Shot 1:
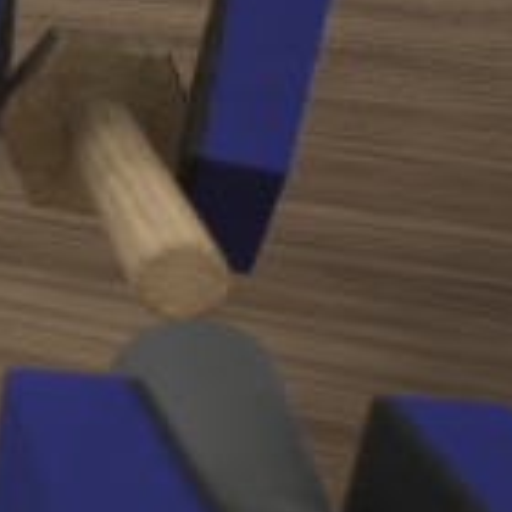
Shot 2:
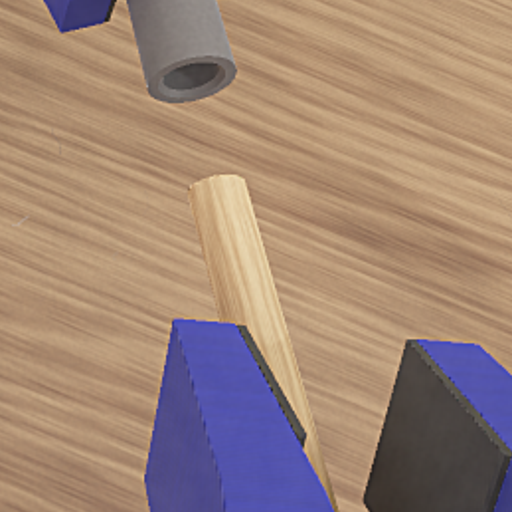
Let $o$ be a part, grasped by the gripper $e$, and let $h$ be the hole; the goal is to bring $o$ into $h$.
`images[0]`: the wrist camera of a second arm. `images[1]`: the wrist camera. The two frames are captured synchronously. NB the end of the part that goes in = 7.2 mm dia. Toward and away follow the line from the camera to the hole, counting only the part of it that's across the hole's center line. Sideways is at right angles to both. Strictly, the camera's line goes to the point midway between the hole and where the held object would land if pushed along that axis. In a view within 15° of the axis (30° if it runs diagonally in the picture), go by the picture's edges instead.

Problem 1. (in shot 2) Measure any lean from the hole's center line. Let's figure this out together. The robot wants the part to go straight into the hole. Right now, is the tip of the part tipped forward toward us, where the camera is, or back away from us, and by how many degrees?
Forward toward us, 6 degrees.
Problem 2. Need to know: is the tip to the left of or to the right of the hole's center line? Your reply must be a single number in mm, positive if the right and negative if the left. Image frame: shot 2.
-0.5
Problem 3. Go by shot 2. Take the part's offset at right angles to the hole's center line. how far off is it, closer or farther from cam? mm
closer, 1.5 mm
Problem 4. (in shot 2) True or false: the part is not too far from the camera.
True
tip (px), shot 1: [182, 282]
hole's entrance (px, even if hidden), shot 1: [192, 391]
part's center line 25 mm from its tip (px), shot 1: [129, 186]
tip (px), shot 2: [214, 183]
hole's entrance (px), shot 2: [191, 80]
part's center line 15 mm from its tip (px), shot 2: [246, 299]
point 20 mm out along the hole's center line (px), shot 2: [227, 214]
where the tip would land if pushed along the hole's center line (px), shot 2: [186, 76]
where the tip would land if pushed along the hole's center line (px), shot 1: [211, 379]
